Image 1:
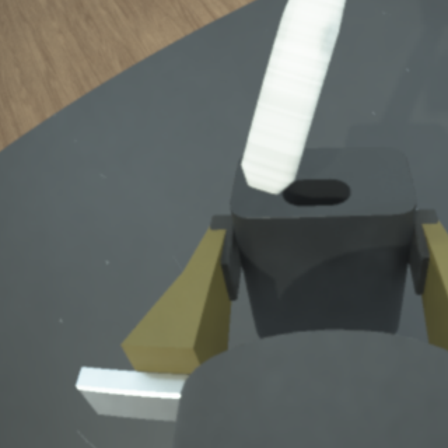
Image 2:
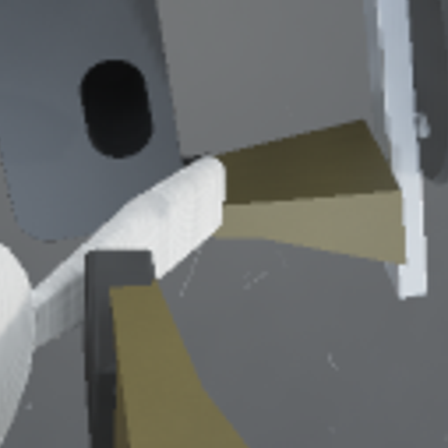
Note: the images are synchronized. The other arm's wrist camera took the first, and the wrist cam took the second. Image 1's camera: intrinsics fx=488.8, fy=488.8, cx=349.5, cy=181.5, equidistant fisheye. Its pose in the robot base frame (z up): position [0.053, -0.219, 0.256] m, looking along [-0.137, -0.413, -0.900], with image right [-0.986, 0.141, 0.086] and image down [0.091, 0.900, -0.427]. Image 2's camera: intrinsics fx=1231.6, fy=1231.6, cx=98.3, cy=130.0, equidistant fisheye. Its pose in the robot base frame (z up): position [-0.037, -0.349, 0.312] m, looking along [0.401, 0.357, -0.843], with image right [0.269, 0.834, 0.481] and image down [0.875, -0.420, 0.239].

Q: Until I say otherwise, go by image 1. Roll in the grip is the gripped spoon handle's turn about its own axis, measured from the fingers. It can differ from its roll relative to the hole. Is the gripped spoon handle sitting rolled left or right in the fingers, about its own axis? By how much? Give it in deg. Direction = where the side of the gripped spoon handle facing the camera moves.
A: 3.2° left

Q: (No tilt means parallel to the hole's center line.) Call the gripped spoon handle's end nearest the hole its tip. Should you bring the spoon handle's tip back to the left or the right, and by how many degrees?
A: The right, 19.3°

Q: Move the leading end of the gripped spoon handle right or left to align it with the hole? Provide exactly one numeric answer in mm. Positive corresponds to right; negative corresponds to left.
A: 13

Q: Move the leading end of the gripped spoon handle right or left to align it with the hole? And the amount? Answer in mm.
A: 13 mm right

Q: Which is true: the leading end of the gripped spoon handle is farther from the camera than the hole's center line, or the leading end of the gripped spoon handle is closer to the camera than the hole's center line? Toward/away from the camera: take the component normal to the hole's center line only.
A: closer

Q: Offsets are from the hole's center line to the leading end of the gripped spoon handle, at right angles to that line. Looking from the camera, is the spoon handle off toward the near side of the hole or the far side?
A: Near side

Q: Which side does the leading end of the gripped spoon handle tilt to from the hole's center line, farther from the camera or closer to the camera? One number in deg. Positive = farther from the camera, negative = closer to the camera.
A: -20.0

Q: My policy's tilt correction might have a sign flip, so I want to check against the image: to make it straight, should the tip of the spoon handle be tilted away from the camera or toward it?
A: The tip should be tilted away from the camera.

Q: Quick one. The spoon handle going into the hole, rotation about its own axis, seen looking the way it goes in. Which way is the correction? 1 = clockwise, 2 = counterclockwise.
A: 2

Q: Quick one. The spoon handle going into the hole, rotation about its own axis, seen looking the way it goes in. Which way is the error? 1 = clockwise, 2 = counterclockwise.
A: 1
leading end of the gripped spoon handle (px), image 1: x=263, y=187
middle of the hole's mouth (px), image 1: x=316, y=192
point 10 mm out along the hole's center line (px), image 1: x=315, y=161
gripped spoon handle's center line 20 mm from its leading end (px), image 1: x=286, y=103
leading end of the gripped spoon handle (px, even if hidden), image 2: x=213, y=190
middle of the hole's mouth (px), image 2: x=116, y=109
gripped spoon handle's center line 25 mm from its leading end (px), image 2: x=168, y=223
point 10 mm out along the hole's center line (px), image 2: x=120, y=133
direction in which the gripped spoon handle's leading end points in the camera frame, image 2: [0.35, -0.15, 0.93]
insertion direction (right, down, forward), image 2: [-0.05, -0.40, 0.91]
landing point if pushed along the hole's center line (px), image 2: x=203, y=158
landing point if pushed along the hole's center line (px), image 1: x=268, y=227
